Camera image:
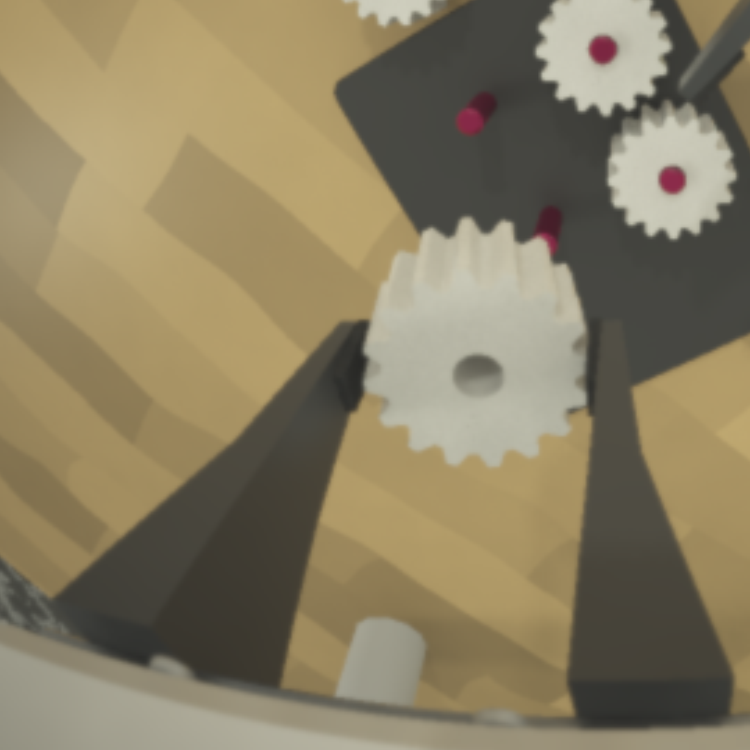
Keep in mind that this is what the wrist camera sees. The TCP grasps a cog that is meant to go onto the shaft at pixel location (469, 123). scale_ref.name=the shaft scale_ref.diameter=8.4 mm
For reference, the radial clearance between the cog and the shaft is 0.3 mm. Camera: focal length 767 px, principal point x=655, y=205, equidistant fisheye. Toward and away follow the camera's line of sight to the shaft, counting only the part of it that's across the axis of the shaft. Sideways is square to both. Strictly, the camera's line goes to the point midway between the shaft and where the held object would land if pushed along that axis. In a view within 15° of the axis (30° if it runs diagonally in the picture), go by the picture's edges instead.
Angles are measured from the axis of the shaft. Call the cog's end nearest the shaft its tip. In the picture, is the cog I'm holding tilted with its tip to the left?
Yes
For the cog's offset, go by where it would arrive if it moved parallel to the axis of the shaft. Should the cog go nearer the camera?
Yes
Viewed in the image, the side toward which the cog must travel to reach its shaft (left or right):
Left
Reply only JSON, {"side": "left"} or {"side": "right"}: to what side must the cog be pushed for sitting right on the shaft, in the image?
{"side": "left"}
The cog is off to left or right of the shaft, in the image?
Right
